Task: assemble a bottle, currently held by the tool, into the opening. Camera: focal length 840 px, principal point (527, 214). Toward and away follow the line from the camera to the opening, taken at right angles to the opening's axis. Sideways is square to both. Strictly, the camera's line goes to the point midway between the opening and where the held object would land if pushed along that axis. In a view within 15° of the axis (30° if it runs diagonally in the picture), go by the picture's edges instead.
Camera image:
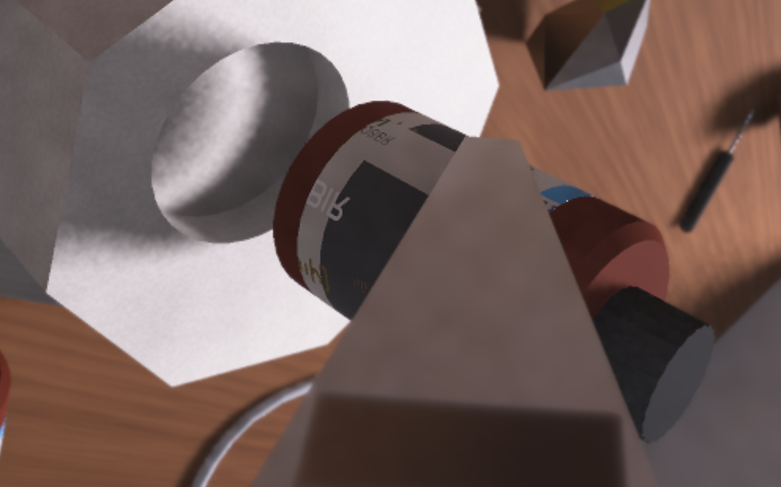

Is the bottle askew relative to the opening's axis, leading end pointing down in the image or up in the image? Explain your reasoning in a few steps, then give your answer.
Leading end at (352, 194)
50 mm back along its center line: (579, 326)
If it were straight, that would be at (566, 358)
The difference has a component of 32.6 px up in the image
At about 6.85 px/mm, that's 32.6 / 6.85 = 4.8 mm
Its tail end leans asin(4.8 / 50) = 6° that way, so its leading end points down in the image
Final answer: down
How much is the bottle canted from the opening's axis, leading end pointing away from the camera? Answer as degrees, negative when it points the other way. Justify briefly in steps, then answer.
If it were straight, the bottle would be seen about 52° from end-on
It's seen about 48° from end-on
Its tail end leans 52 - 48 = 4° toward the camera, so its leading end points away from the camera
Final answer: 4
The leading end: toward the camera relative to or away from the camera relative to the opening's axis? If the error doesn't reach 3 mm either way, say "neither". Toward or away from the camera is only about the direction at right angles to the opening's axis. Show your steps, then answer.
Leading end at (352, 194), opening at (259, 147)
Gap along the axis ≈ 11.6 mm
Pushed straight in, it lands at (312, 163)
Its miss has a component of 51.3 px away from the camera
Scale that way ≈ 4.05 px/mm
Offset = 51.3 / 4.05 = 12.7 mm
Final answer: away
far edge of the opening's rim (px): (318, 191)
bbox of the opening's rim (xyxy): [151, 42, 349, 242]
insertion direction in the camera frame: [-0.73, -0.50, 0.47]
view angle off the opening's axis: 45°
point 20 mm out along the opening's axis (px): (333, 205)
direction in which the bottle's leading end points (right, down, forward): [-0.76, -0.40, 0.51]
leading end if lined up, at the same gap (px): (301, 179)
